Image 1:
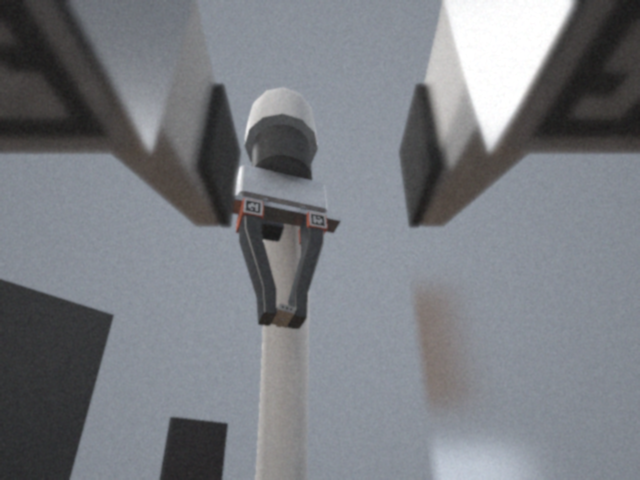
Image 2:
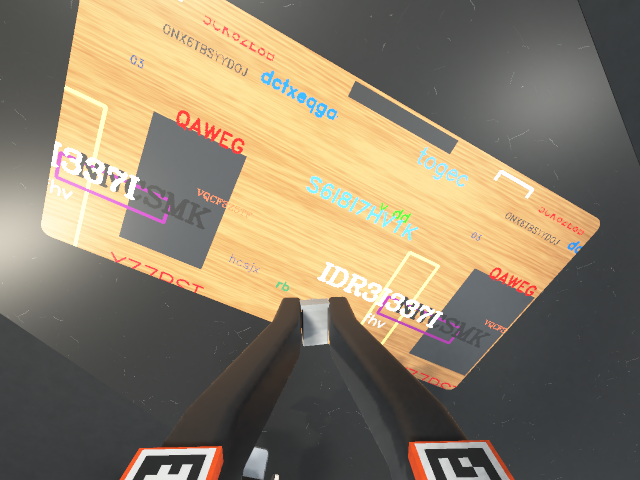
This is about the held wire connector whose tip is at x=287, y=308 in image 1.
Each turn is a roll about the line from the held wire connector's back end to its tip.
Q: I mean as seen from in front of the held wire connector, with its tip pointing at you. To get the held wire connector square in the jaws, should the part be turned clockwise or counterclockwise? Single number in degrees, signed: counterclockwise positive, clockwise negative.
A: 9
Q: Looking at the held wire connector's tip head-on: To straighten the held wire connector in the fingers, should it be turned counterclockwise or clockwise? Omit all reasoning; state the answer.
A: counterclockwise
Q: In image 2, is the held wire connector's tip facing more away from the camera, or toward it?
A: away
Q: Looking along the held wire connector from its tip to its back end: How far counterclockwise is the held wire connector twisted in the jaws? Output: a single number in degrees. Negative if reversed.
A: -9
